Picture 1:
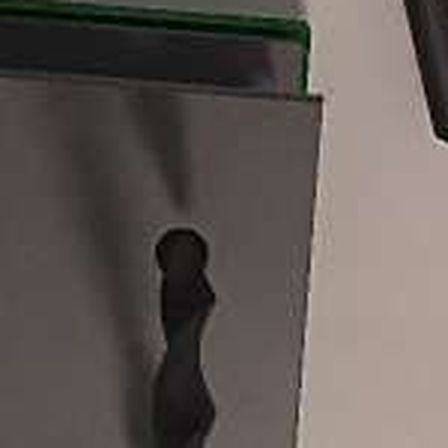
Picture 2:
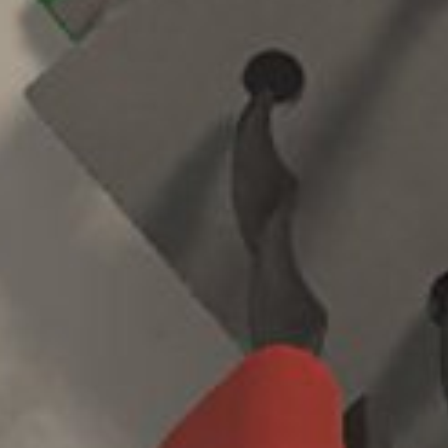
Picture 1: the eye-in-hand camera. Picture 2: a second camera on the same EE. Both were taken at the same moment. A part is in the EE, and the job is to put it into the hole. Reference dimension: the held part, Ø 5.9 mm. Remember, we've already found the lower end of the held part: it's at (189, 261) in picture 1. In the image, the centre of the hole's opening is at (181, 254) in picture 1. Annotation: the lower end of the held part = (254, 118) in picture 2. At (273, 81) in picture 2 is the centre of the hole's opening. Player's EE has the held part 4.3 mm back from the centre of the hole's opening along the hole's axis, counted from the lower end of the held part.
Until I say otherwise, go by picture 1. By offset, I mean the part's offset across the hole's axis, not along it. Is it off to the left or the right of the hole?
right
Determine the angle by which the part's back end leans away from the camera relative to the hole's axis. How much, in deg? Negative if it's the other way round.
4
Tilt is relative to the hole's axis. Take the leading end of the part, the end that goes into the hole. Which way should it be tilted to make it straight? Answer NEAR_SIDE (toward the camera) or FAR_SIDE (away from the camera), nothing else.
FAR_SIDE
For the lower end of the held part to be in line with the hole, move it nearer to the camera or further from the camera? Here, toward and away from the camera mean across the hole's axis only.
Further
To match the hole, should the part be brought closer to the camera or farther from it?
Farther
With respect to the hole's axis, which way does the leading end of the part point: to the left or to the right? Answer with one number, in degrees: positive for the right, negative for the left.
4
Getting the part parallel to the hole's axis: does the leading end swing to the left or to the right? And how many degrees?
Left, 4 degrees
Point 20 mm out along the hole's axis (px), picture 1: (189, 377)
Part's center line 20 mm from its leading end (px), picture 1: (184, 407)
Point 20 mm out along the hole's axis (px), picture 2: (275, 231)
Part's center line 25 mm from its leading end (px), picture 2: (289, 327)
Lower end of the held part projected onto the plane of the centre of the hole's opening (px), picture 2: (254, 90)
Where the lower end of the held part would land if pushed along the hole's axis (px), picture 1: (187, 238)
